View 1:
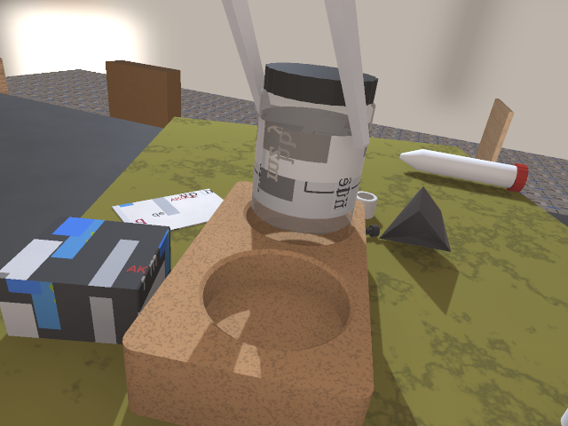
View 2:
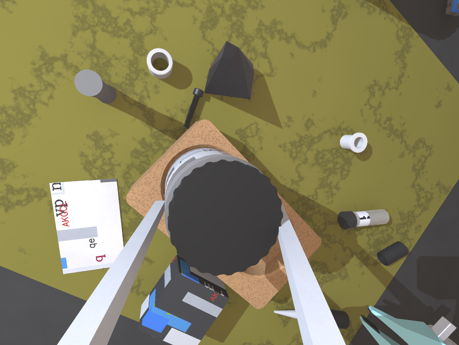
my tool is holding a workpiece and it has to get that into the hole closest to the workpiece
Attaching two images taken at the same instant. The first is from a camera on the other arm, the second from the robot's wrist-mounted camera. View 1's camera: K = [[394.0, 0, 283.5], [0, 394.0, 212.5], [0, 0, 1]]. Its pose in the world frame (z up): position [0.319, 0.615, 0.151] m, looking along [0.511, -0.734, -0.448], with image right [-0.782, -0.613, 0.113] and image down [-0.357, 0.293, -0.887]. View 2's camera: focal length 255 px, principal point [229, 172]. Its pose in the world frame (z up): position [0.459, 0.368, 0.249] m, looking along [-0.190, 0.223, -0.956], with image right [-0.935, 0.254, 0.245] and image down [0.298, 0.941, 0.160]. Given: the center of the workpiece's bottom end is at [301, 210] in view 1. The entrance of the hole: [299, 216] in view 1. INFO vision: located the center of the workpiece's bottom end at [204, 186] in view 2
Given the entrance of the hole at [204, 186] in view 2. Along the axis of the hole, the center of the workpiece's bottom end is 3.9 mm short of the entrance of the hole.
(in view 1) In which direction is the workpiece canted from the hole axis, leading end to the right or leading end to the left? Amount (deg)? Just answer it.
0 degrees
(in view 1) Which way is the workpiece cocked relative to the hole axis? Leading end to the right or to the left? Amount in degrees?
0 degrees
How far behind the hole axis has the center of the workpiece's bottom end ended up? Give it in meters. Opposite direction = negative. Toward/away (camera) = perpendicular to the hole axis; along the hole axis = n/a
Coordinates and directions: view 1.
0.001
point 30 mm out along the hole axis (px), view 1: [305, 172]
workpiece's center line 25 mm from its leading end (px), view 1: [306, 174]
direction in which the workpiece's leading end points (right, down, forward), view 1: [-0.11, 0.89, 0.44]
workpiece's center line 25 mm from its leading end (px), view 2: [209, 193]
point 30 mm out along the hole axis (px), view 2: [210, 195]
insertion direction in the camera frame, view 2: [-0.25, -0.16, 0.96]
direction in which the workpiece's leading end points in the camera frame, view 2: [-0.24, -0.16, 0.96]
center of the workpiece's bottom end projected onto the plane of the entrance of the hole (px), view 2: [204, 185]
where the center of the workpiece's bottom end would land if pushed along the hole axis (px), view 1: [300, 215]
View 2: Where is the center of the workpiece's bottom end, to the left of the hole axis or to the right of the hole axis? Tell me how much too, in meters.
0.000 m
